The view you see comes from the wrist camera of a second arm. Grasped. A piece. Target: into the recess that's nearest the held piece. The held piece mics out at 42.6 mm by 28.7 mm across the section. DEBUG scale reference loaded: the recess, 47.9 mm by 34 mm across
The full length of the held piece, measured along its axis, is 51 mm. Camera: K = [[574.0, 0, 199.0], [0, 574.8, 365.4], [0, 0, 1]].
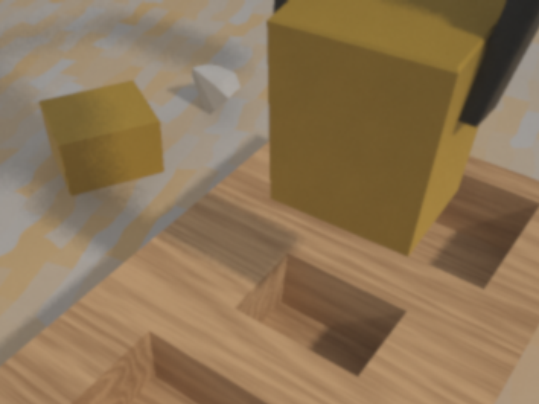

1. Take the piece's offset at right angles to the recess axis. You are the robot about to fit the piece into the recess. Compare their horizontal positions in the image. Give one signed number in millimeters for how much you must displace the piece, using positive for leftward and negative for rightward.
+4 mm
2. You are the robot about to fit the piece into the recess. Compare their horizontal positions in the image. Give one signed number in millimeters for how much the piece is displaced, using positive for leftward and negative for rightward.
-4 mm
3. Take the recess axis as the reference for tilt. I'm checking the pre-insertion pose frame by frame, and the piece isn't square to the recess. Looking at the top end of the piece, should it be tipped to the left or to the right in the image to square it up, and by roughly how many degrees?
To the right, about 4°
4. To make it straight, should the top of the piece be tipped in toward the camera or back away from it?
It should be tipped 6 degrees back away from the camera.
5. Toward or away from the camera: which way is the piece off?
Away from the camera
